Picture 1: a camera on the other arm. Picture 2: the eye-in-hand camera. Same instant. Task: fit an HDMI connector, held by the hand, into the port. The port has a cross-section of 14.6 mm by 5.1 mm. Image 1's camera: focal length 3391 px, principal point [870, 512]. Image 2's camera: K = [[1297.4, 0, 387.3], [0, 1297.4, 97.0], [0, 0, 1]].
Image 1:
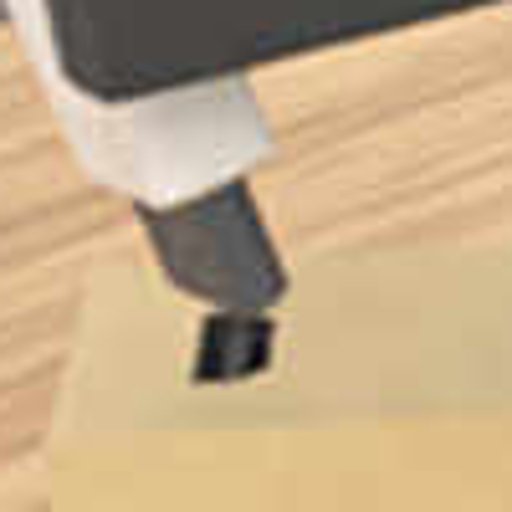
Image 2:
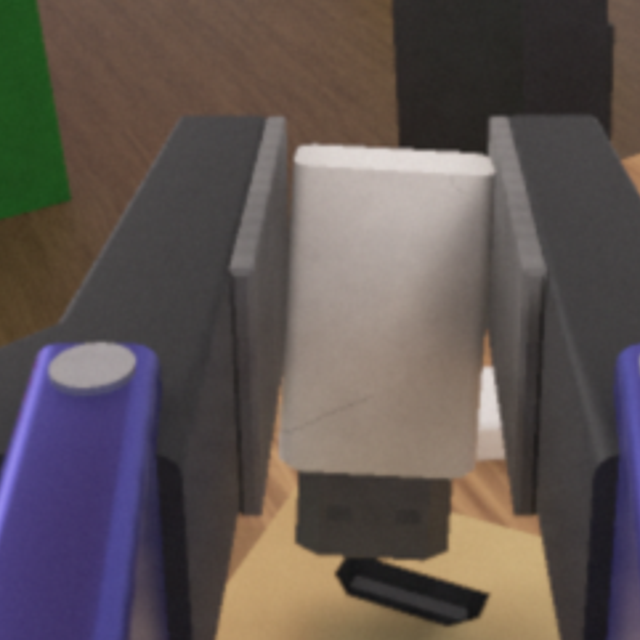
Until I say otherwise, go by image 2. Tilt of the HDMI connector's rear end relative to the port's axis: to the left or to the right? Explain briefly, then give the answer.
Tip at [371, 547]
30 mm back along its center line: [390, 229]
If it were straight, that would be at [351, 269]
The difference has a component of 41.3 px to the right
At about 11.84 px/mm, that's 41.3 / 11.84 = 3.5 mm
Its rear end leans asin(3.5 / 30) = 7° that way, so its tip points to the left
Final answer: Right
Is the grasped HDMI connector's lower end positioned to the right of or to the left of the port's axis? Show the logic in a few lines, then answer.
Tip at [371, 547], port at [407, 591]
Gap along the axis ≈ 4.9 mm
Pushed straight in, it lands at [374, 586]
Its miss has a component of 33.1 px to the left
Scale that way ≈ 10.8 px/mm
Offset = 33.1 / 10.8 = 3.1 mm
Final answer: Left
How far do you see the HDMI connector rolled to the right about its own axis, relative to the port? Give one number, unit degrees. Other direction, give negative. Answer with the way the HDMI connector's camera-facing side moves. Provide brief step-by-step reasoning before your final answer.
Across its tip, its midline runs from [294, 543] to [447, 551]
Matched to the port, that would run from [303, 528] to [442, 567]
So it's rolled about 24° to the right
Final answer: 24
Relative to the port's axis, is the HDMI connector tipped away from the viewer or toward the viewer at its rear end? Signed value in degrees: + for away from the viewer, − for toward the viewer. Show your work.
If it were straight, the HDMI connector would be seen about 46° from end-on
It's seen about 62° from end-on
Its rear end leans 62 - 46 = 16° away from the viewer, so its tip points toward the viewer
Final answer: 16
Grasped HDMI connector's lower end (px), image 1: [235, 290]
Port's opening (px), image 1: [235, 345]
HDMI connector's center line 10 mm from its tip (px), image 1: [175, 151]
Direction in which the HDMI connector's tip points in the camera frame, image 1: [0.31, 0.86, 0.41]
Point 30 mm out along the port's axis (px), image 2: [392, 321]
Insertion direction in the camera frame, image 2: [0.05, 0.90, 0.43]
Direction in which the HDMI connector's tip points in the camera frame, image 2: [-0.06, 0.98, 0.16]
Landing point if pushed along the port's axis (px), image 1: [242, 360]
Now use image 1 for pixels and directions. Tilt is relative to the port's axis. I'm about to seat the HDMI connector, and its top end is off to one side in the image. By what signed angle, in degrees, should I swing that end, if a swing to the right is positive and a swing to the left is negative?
17°
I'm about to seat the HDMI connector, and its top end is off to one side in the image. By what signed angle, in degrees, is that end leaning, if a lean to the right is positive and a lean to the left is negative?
-17°
